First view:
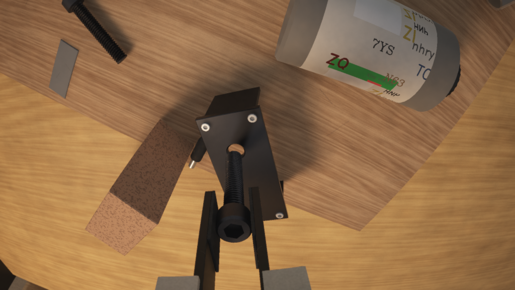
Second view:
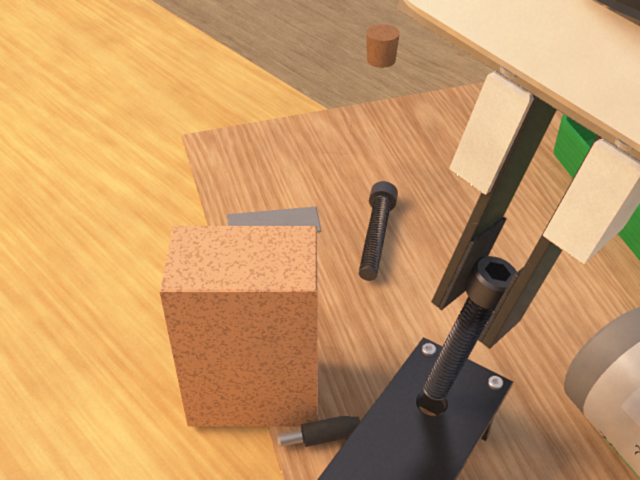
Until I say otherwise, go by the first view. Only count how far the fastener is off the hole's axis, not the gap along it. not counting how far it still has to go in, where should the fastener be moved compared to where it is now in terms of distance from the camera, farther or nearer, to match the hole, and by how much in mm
farther, 0.7 mm
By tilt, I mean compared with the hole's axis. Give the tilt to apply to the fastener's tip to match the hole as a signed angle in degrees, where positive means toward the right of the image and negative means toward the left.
+6°
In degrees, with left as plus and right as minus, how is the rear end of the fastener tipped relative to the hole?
-6°
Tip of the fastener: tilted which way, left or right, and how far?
6° to the left
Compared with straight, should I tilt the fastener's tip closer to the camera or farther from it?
Closer to the camera.
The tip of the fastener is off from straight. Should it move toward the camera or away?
toward
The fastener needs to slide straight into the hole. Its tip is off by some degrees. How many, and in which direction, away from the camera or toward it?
10 degrees, away from the camera.
